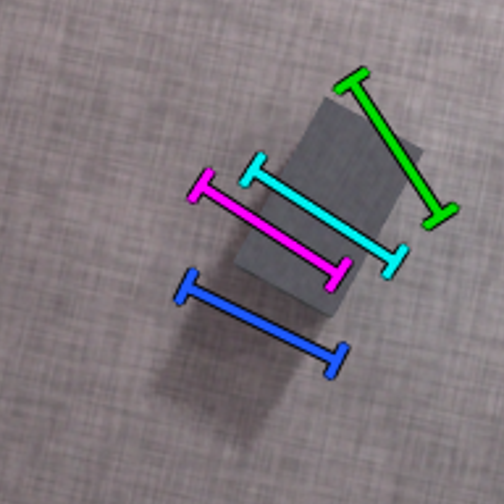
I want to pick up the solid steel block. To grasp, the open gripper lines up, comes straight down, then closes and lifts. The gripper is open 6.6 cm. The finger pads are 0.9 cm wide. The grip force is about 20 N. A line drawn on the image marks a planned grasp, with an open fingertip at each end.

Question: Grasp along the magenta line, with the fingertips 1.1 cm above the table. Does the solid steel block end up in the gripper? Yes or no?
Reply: No
